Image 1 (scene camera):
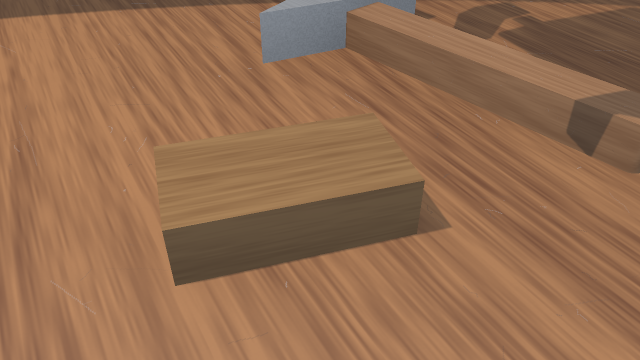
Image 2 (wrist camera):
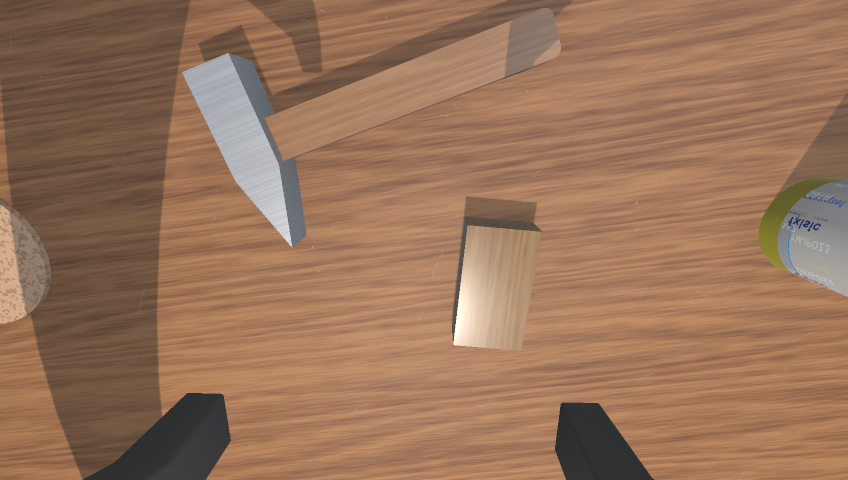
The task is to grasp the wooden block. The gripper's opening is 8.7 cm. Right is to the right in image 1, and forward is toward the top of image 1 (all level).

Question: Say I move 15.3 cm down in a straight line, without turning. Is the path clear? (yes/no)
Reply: no
